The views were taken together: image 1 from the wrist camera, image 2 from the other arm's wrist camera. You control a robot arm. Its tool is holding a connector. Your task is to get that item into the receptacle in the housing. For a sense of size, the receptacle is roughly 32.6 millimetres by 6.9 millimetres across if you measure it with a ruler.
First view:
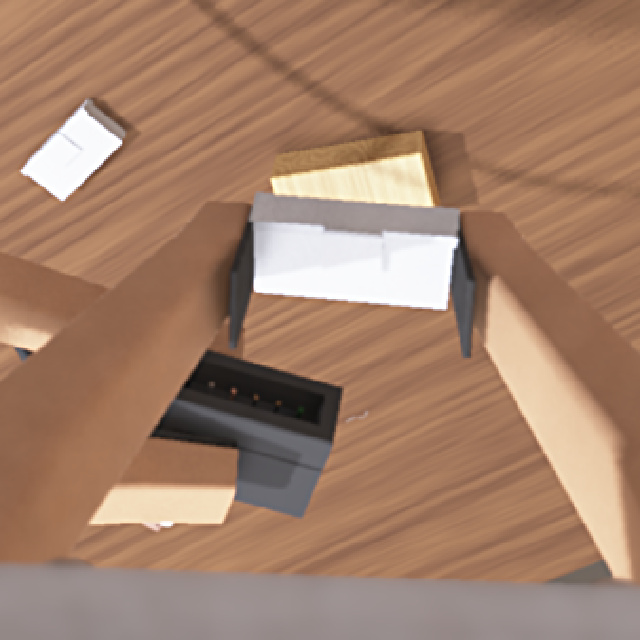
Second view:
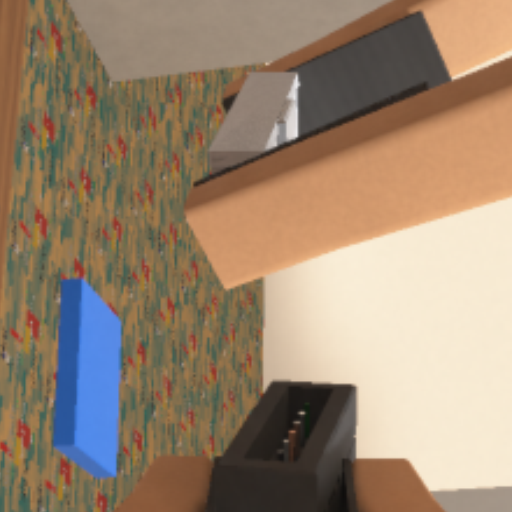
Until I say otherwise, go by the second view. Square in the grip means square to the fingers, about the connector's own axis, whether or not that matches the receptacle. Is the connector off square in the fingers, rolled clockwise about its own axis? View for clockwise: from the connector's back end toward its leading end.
yes
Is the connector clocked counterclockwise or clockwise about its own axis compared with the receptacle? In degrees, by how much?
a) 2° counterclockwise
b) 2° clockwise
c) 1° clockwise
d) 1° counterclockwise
a
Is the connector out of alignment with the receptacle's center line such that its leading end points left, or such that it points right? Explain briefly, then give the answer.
Leading end at [262, 220]
10 mm back along its center line: [258, 153]
If it were straight, that would be at [262, 150]
The difference has a component of 3.3 px left
At about 7.12 px/mm, that's 3.3 / 7.12 = 0.5 mm
Its back end leans asin(0.5 / 10) = 3° that way, so its leading end points right
So: right
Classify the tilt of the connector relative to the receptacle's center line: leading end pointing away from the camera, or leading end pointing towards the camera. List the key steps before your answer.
If it were straight, the connector would be seen about 80° from end-on
It's seen about 67° from end-on
Its back end leans 80 - 67 = 13° towards the camera, so its leading end points away from the camera
So: away
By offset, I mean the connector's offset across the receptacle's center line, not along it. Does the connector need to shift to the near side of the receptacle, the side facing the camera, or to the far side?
near
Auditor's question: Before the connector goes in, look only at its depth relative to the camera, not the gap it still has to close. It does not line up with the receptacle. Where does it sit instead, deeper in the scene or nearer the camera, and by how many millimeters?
Deeper in the scene, 15.2 mm
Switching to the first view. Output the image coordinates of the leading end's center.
[352, 287]
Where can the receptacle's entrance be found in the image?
[235, 385]
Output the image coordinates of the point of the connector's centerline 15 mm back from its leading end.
[354, 222]
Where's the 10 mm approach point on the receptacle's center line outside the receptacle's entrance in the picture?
[246, 350]
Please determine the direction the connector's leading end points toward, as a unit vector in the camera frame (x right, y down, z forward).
[-0.03, 0.81, 0.59]
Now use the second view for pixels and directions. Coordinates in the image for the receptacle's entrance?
[291, 421]
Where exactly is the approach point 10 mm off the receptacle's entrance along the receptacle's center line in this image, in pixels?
[292, 350]
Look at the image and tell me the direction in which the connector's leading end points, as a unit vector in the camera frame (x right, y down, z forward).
[0.04, 0.89, 0.46]
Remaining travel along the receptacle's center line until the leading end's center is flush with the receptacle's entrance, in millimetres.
25.2 mm
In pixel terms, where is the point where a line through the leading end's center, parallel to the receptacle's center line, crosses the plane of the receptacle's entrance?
[261, 388]
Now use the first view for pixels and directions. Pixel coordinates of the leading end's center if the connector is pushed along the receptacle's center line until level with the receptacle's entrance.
[317, 377]
